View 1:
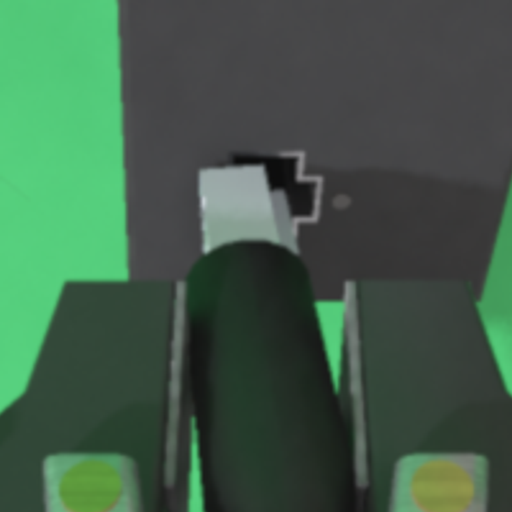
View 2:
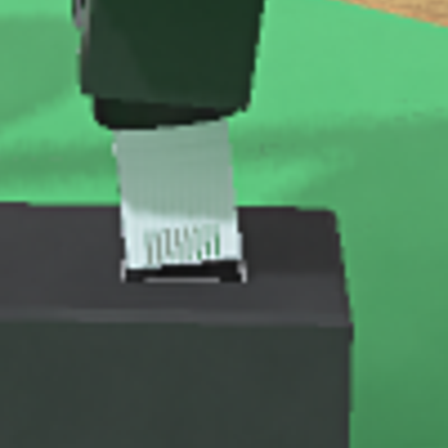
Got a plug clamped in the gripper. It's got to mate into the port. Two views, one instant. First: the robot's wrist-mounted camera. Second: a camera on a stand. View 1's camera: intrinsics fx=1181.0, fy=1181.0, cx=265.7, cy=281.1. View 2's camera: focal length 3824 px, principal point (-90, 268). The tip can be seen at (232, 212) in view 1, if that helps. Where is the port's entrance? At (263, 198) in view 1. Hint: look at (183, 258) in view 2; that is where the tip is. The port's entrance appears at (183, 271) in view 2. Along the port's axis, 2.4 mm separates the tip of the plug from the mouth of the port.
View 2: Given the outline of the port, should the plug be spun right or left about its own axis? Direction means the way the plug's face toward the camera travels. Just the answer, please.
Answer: Left
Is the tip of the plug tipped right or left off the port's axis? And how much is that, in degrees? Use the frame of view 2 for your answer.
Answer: 7° right
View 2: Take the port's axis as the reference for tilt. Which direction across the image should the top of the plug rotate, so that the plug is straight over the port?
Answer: Right
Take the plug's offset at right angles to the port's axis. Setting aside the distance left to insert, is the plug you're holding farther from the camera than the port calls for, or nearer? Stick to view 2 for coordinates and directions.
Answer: Nearer
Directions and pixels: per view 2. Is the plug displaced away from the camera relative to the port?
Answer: No
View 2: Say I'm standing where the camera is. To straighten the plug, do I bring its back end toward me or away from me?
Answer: Toward
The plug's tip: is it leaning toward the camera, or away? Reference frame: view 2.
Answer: toward
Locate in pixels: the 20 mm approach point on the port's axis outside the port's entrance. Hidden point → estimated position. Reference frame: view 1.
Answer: (273, 333)
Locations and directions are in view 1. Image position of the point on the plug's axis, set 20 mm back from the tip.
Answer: (252, 333)
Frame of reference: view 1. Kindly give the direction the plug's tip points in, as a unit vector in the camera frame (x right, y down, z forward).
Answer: [-0.11, -0.61, 0.78]
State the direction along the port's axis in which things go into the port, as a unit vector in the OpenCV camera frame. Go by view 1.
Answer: [-0.05, -0.70, 0.71]
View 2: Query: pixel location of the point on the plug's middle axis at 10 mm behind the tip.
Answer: (173, 164)
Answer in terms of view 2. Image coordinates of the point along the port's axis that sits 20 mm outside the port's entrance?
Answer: (187, 85)
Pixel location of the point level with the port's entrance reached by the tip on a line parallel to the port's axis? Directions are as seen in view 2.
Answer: (182, 280)
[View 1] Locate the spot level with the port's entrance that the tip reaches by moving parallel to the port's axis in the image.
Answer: (231, 197)
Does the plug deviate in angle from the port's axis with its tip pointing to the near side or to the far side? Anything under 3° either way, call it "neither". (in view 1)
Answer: Far side
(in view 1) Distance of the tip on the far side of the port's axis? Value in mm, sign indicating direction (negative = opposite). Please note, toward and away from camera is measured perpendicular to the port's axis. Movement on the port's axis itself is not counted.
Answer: 0
